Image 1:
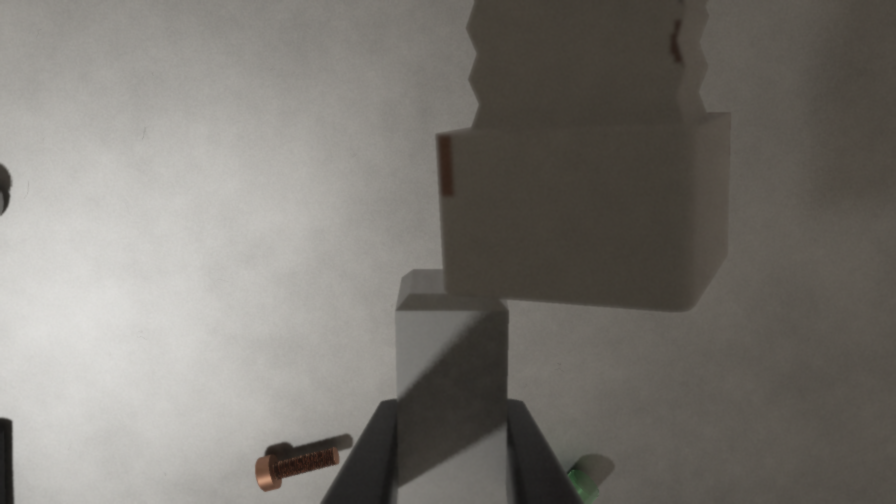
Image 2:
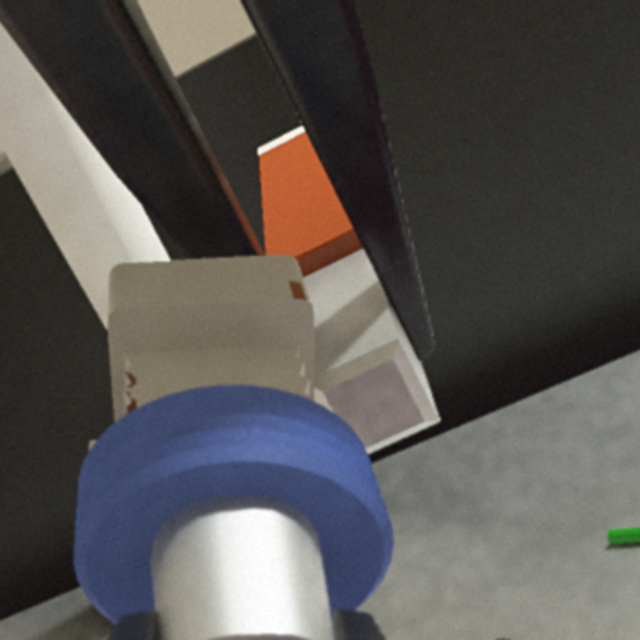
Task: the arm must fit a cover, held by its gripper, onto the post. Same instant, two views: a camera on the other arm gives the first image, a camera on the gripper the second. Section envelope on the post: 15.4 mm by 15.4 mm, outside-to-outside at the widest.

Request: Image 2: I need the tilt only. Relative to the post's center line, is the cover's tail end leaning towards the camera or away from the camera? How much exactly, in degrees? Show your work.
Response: If it were straight, the cover would be seen about 22° from end-on
It's seen about 24° from end-on
Its tail end leans 24 - 22 = 2° away from the camera, so its leading end points towards the camera
So: 2 deg away

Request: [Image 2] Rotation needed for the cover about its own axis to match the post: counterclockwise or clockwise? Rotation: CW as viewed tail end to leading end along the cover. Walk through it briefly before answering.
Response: Across its leading end, its midline runs from (114, 350) to (298, 340)
Matched to the post, that would run from (126, 386) to (289, 303)
So it's rolled about 26° clockwise
So: Counterclockwise

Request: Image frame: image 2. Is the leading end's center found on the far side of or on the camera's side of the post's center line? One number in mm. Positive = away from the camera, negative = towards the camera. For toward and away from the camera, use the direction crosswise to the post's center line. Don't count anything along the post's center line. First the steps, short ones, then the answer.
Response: Image 2: leading end at (206, 345), post at (373, 406)
Image 1: leading end at (592, 273), post at (451, 280)
Let g be the gap along the axis, d the offset away from image 2's camera, and s the offset to the right in image 2
s ≈ -23.3 mm
In image 2 it looks -13.6 mm out along the axis: 0.43 g + 0.9 d + 0.12 s = -13.6
In image 1 it looks 0.8 mm out along the axis: 0.95 g + 0.28 d + 0.11 s = 0.8
Solving: g = 8.2 mm, d = -15.9 mm
So: -15.9

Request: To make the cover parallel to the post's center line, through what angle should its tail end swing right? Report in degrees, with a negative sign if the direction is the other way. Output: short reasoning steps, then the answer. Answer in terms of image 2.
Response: Leading end at (206, 345)
50 mm back along its center line: (231, 530)
If it were straight, that would be at (197, 519)
The difference has a component of 32.1 px right
At about 9.28 px/mm, that's 32.1 / 9.28 = 3.5 mm
Its tail end leans asin(3.5 / 50) = 4° that way, so its leading end points left
So: -4

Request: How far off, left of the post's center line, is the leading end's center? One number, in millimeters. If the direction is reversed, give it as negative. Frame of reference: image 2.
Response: 23.3

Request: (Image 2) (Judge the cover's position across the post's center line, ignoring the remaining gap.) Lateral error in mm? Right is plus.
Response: -23.3 mm

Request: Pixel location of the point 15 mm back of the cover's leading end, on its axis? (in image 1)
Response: (590, 139)

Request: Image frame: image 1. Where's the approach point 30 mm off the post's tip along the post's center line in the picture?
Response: (451, 66)

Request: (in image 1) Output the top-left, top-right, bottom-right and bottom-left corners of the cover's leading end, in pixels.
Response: (437, 294), (525, 244), (729, 253), (691, 314)

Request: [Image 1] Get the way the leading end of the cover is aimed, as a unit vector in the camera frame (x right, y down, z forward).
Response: [0.05, 0.98, 0.21]

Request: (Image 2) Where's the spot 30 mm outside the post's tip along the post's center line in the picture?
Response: (395, 502)

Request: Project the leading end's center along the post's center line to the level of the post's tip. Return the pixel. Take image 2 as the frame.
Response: (208, 324)

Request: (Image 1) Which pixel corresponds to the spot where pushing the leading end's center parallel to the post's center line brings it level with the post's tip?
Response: (589, 340)
